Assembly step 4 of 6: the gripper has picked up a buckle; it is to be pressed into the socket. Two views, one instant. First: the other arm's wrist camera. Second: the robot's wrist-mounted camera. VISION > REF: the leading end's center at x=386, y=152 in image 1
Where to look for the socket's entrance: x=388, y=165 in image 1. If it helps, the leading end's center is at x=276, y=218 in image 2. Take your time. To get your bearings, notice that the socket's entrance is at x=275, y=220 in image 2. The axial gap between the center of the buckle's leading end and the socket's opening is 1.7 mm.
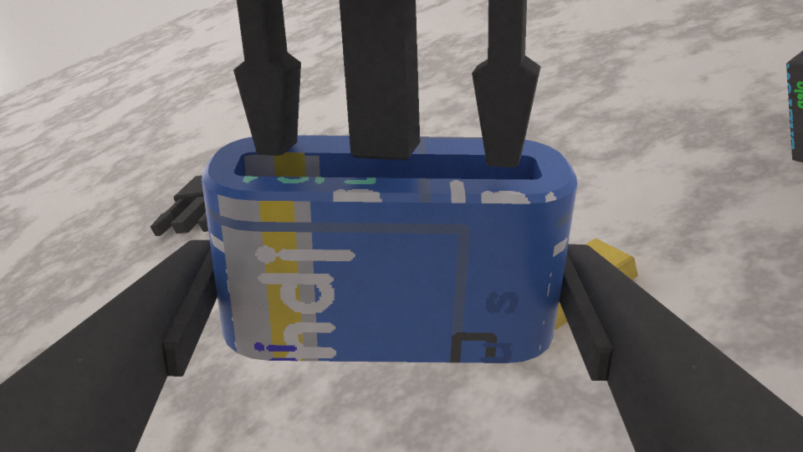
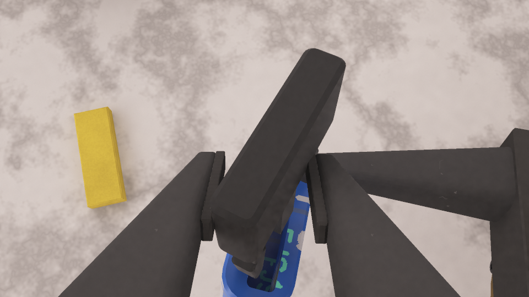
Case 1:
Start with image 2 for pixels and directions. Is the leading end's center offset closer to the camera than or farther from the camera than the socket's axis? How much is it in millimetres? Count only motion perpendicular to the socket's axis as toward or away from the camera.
Closer, 0.3 mm
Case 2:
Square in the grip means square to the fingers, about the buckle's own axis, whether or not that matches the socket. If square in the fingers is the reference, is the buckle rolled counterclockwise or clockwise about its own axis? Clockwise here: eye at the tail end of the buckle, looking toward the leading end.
Clockwise
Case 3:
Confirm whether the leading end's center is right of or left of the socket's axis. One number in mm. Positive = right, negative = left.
0.1
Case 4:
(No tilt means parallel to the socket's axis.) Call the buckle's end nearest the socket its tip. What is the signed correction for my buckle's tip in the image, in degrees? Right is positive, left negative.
-5°
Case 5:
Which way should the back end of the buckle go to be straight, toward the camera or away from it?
Away from the camera, by 4°.
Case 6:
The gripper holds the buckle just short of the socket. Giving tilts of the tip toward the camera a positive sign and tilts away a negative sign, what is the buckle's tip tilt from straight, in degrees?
-4°
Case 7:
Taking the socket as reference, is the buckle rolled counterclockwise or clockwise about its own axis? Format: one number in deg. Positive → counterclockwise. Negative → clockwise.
-15
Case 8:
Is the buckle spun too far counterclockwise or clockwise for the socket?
Clockwise
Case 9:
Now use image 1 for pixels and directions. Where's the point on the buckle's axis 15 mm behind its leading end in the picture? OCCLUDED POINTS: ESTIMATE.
x=379, y=21
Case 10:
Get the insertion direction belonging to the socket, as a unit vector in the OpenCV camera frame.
[-0.01, 0.87, 0.50]
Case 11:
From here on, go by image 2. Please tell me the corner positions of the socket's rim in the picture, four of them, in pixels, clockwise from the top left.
x=277, y=158, x=301, y=164, x=274, y=293, x=245, y=286
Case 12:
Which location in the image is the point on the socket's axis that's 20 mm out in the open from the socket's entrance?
x=287, y=181
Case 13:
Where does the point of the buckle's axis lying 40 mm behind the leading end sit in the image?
x=283, y=129
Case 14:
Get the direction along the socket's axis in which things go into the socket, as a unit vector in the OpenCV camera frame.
[-0.09, 0.55, 0.83]
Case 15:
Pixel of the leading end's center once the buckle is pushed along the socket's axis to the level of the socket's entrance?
x=275, y=221
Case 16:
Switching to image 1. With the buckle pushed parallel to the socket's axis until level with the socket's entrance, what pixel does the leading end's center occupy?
x=386, y=165
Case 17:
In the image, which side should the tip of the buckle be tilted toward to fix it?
Left
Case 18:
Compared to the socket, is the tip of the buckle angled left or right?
Right.
